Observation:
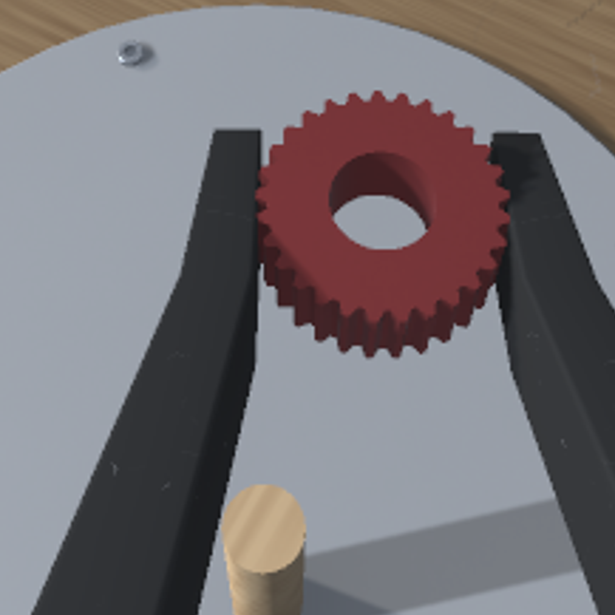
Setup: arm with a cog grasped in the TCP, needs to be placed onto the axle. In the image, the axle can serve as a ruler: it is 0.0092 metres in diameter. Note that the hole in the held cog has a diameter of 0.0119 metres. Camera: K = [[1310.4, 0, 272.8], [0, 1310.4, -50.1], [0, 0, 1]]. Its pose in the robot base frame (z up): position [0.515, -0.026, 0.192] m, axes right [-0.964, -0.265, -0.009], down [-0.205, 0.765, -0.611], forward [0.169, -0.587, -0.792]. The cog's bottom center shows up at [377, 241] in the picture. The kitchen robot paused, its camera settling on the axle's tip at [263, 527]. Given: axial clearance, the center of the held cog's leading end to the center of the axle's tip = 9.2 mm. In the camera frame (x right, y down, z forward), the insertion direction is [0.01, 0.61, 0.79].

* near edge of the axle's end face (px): [259, 573]
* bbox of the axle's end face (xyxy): [221, 484, 305, 572]
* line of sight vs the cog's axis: 25°
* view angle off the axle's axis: 14°
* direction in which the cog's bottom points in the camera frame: [0.01, 0.61, 0.79]
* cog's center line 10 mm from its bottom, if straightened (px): [382, 202]
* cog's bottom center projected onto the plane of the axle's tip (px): [373, 273]
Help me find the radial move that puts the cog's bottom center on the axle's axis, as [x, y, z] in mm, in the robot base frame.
[5.1, 31.7, 0.0]
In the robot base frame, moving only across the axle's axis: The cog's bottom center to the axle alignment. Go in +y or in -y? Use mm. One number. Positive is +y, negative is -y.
31.7
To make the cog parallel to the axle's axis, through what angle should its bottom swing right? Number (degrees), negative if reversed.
0
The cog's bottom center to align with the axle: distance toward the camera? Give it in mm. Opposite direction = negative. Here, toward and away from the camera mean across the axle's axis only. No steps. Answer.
30.2
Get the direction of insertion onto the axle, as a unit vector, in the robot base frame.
[0.00, 0.00, -1.00]
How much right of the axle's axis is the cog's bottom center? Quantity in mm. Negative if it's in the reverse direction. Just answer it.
10.9
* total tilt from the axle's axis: 0°
